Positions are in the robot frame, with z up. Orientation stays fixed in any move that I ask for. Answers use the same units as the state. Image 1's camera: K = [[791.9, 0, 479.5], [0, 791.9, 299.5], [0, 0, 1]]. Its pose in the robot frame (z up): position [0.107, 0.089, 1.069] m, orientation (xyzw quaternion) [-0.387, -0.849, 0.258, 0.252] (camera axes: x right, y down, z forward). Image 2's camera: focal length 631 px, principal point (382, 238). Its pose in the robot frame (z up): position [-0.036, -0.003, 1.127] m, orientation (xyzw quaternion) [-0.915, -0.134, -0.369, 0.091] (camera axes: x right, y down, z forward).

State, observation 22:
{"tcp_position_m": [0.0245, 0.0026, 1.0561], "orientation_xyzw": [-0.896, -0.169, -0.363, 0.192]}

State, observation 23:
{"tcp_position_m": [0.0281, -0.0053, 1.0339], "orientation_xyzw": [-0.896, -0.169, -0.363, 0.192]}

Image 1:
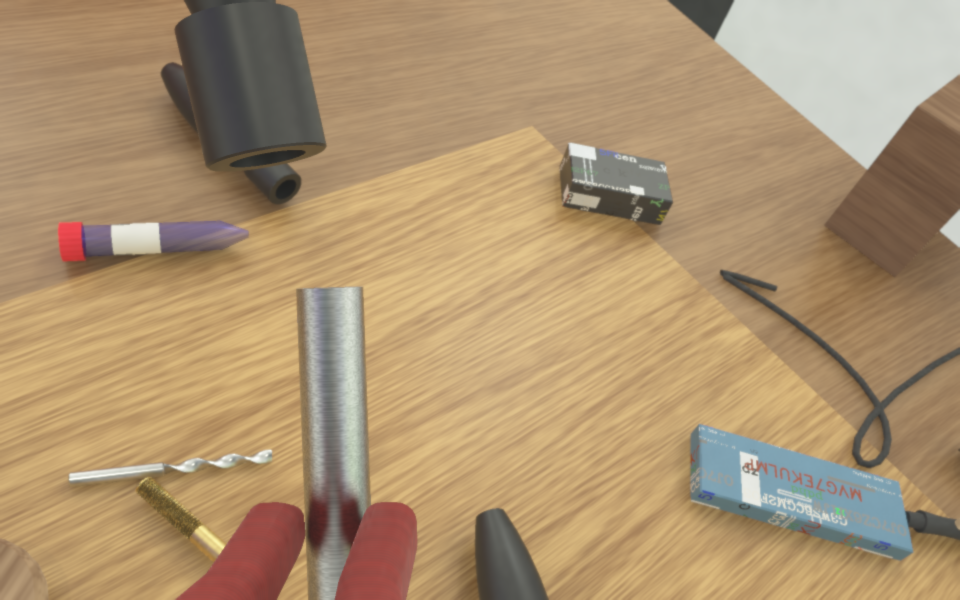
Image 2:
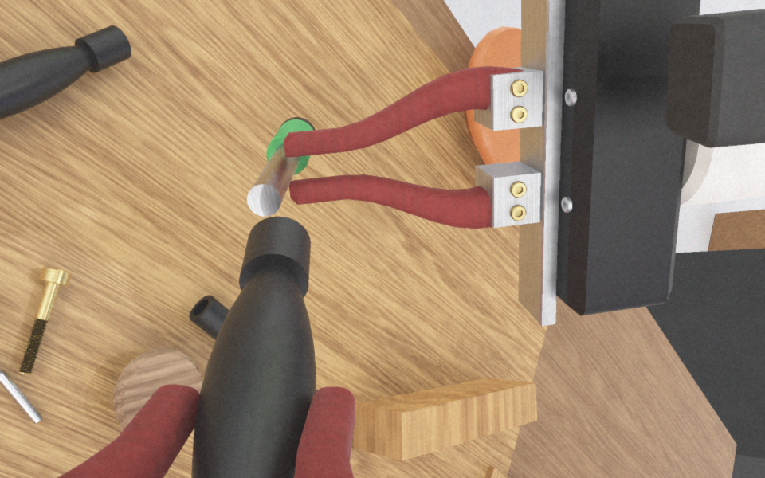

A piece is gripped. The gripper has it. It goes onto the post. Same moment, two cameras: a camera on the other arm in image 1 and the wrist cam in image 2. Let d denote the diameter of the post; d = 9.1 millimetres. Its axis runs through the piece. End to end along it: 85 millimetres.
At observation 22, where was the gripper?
[0.0245, 0.0026, 1.0561]
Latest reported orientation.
[-0.896, -0.169, -0.363, 0.192]
